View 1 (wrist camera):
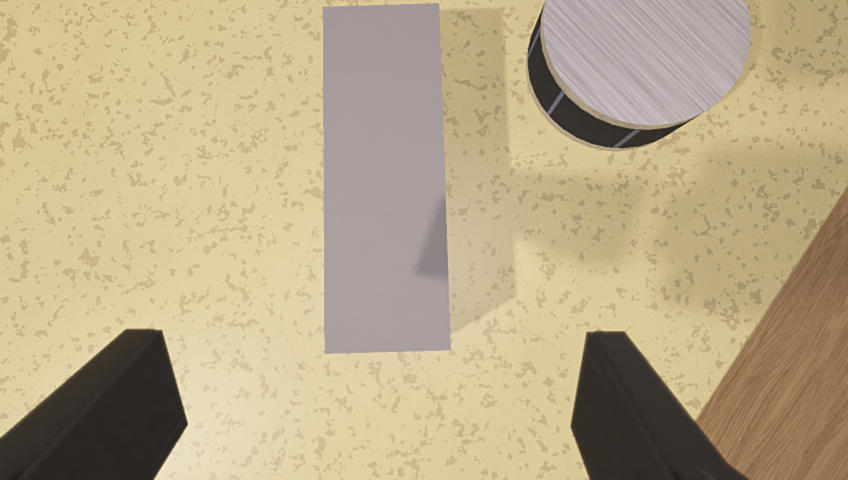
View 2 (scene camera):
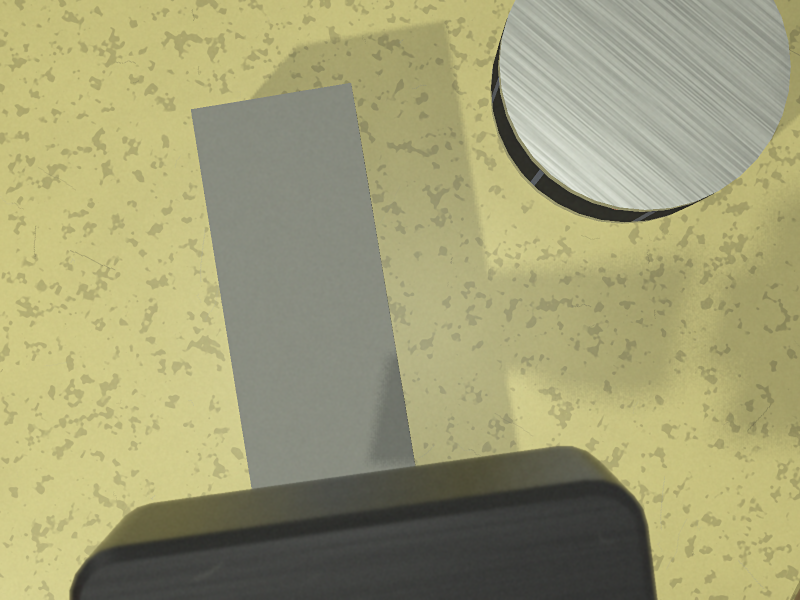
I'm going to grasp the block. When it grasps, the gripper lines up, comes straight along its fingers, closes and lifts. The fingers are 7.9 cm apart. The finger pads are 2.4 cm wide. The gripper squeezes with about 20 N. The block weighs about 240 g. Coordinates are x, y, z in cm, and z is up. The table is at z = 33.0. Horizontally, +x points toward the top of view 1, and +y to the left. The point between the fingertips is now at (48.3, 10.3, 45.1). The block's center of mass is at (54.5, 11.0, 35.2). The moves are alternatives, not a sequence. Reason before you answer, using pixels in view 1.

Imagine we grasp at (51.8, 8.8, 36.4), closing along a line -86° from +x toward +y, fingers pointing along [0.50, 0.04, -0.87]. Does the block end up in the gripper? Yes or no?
Open fingertips: (341, 253) and (541, 238)
Their height above the table: 3.4 cm
Way in: a finger hits the block at (324, 304).
Answer: No

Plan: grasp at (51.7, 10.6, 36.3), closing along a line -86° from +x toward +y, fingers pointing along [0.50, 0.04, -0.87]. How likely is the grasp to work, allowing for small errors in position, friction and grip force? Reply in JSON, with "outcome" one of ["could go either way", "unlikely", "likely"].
Open fingertips: (296, 255) and (495, 240)
Their height above the table: 3.3 cm
Way in: clear.
The fingers overlap it by 1.9 cm from their tips.
Width at the pads: 4.5 cm
Once gripped, the pads press on it head-on.
Weight: about 240 g
Center of mass: (388, 184)
The pads can hold that.
Answer: {"outcome": "likely"}
